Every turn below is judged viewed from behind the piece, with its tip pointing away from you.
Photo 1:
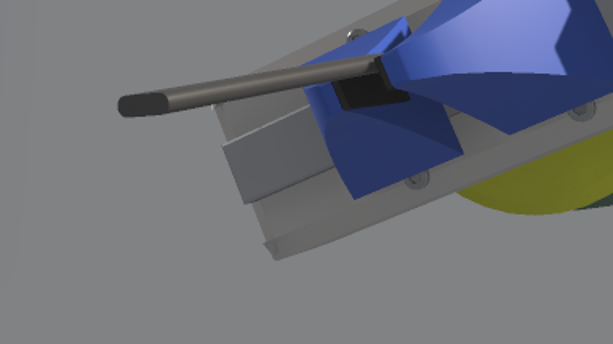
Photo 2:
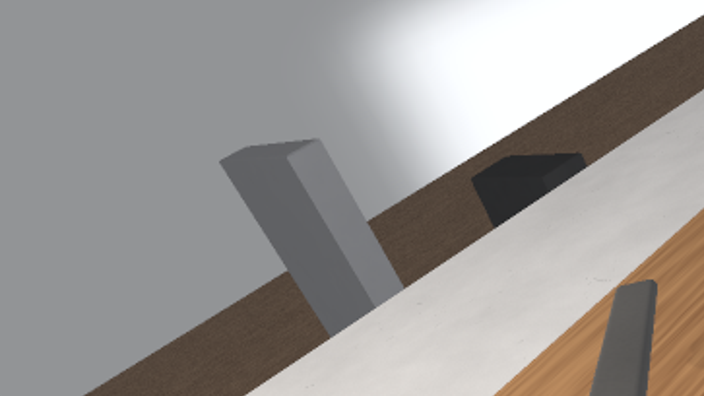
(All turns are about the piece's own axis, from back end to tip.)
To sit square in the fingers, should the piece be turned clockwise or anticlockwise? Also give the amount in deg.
18° clockwise
